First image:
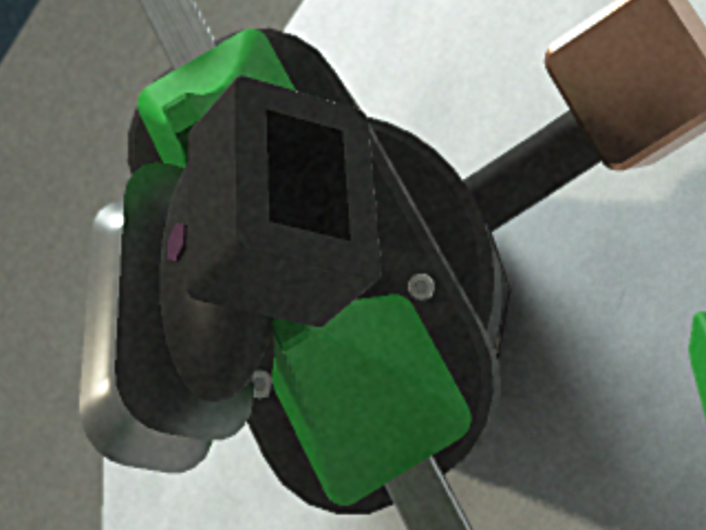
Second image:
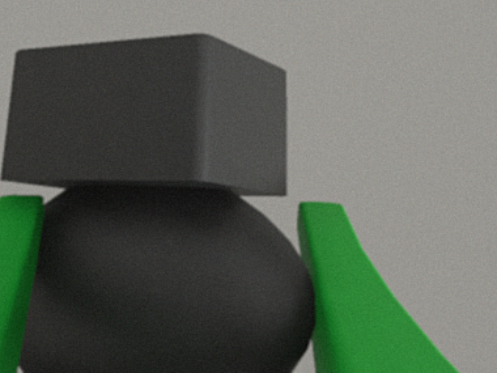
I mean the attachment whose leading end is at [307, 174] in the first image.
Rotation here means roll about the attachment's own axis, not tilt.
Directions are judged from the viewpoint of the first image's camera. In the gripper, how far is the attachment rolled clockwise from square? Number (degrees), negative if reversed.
31

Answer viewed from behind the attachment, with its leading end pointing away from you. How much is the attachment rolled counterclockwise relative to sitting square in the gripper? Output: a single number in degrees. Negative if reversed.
31

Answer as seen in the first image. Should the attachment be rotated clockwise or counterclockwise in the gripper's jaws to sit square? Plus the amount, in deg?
Counterclockwise, 31 deg

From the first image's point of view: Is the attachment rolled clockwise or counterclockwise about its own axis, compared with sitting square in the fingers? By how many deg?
Clockwise, 31 deg
